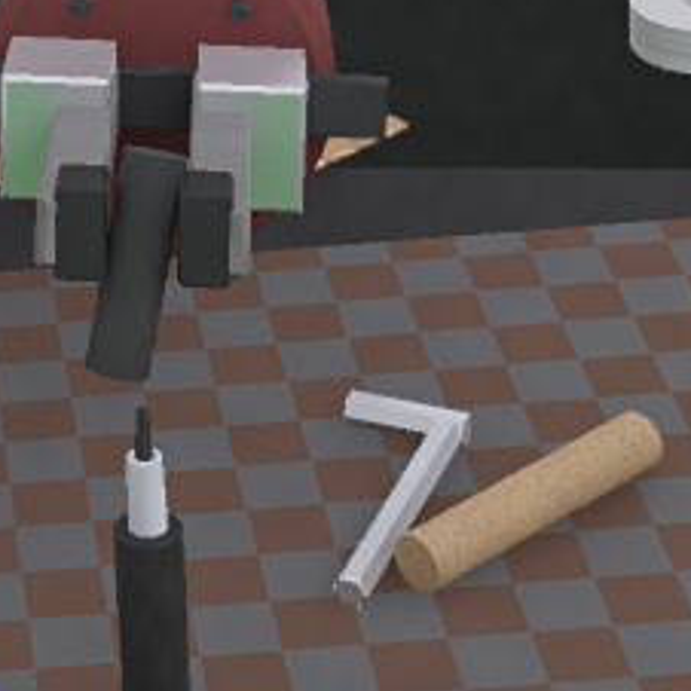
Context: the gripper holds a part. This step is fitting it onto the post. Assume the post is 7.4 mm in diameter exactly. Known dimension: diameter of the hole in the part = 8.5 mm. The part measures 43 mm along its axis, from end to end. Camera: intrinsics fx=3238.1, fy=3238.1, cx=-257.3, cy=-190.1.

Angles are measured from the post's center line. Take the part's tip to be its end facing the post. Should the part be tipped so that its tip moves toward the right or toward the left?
Its tip should move toward the right.
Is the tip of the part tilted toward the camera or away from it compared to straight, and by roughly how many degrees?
Toward the camera, 22°
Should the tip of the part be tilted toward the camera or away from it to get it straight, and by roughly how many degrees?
Away from the camera, 22°
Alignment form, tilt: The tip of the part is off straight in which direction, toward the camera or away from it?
The tip is off straight by 22° toward the camera.
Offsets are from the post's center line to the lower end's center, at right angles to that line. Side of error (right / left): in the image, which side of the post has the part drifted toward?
Left
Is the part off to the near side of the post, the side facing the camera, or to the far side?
far
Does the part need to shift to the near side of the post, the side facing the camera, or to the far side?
near
